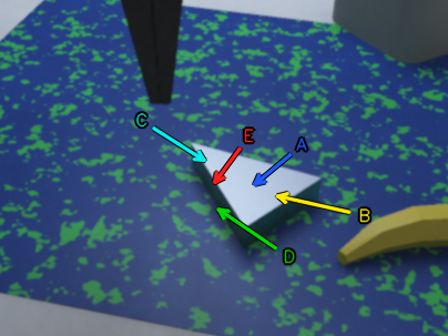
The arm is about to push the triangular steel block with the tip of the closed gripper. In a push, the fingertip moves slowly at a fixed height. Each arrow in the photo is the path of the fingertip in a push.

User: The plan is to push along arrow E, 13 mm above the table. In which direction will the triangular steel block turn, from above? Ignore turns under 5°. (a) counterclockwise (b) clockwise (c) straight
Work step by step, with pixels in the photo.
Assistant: The push goes from (239, 148) to (214, 182).
In the photo, it goes mostly down.
The center of mass is at (250, 191).
The push's line passes left of the center of mass.
Pushing down, left of the center of mass, turns it counterclockwise.
Answer: a
